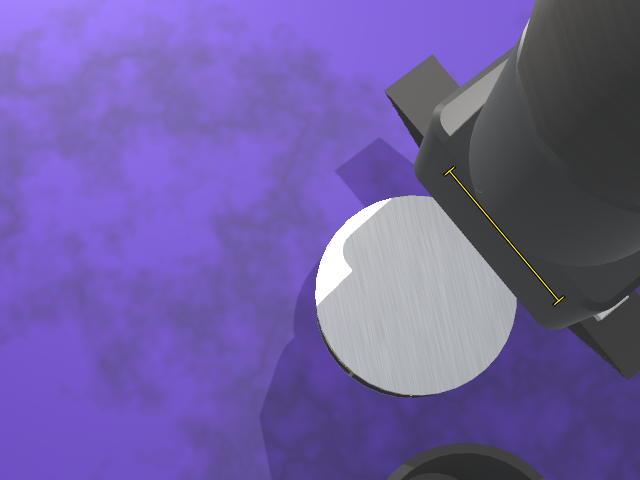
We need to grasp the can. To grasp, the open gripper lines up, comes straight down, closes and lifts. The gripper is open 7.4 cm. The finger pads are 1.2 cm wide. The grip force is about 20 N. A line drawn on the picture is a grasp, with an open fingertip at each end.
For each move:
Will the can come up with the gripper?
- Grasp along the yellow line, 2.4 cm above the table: No
